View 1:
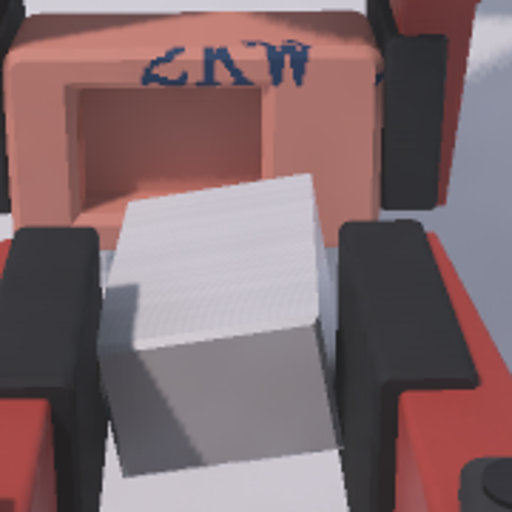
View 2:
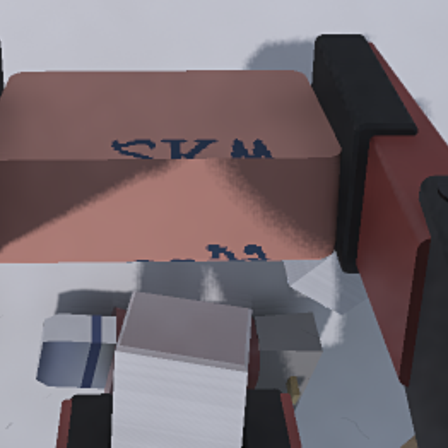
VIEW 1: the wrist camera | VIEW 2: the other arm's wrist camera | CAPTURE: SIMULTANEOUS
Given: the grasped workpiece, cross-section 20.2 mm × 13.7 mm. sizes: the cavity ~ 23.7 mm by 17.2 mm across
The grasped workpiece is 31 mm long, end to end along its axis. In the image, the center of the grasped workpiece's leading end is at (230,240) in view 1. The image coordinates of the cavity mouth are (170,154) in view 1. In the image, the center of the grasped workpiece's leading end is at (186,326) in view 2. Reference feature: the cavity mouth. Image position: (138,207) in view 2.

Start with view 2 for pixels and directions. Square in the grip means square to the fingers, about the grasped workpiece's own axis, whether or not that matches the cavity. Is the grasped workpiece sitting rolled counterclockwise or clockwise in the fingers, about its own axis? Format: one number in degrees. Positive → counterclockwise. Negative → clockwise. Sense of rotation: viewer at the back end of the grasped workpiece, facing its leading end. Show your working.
Across its leading end, its midline runs from (128,316) to (246,335)
Square in the fingers, that would run from (126,324) to (246,327)
So it's rolled about 10° counterclockwise
Final answer: 10

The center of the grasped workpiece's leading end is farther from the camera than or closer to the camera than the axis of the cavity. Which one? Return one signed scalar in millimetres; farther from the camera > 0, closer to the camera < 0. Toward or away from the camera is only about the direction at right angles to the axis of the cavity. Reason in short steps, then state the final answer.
View 2: leading end at (186,326), cavity at (138,207)
View 1: leading end at (230,240), cavity at (170,154)
Let g be the gap along the axis, d the offset away from view 2's camera, and s the offset to the right in view 2
s ≈ 7.4 mm
In view 2 it looks 18.0 mm out along the axis: 0.84 g - 0.54 d + 0.02 s = 18.0
In view 1 it looks 8.9 mm out along the axis: 0.4 g + 0.91 d - 0.11 s = 8.9
Solving: g = 21.9 mm, d = 1.0 mm
Final answer: 1.0

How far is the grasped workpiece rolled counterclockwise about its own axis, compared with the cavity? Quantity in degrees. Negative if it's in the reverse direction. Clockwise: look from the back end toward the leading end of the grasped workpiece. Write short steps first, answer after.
Across its leading end, its midline runs from (128,316) to (246,335)
Matched to the cavity, that would run from (126,324) to (246,327)
So it's rolled about 10° counterclockwise
Final answer: 10

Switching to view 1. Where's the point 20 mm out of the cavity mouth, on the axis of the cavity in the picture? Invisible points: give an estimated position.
(164,227)

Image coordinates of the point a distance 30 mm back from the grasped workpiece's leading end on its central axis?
(218,396)

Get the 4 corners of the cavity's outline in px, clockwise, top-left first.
(73,92), (263,90), (263,215), (80,217)

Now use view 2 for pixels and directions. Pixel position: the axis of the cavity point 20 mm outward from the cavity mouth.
(139,320)

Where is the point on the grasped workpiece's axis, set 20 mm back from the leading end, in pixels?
(180,430)

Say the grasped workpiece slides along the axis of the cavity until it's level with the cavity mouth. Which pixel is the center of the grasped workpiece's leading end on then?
(187,203)

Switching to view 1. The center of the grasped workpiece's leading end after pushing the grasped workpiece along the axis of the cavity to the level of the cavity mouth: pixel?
(229,160)
